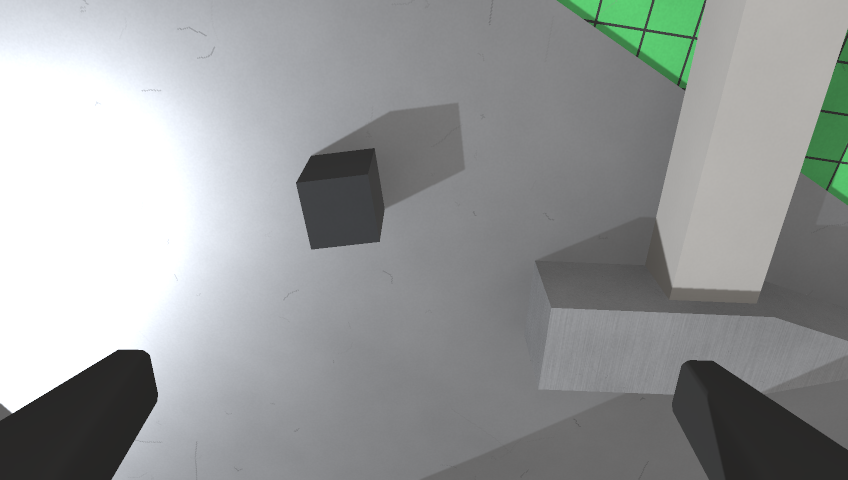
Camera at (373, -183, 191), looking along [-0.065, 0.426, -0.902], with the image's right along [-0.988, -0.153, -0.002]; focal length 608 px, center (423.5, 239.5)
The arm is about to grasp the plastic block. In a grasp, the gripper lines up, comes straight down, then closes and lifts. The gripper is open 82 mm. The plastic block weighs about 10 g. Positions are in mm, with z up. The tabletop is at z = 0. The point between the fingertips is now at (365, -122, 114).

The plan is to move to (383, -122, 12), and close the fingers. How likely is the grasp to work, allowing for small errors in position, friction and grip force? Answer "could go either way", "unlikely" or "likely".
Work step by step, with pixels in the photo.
Open fingertips: (229, 156) and (496, 162)
Their height above the table: 12 mm
Way in: clear.
The fingers overlap it by 14 mm from their tips.
Width at the pads: 20 mm
Once gripped, the pads press on it head-on.
Weight: about 10 g
Center of mass: (343, 197), 10 mm horizontally from the middle of where it's gripped
The pads can hold that.
Answer: likely
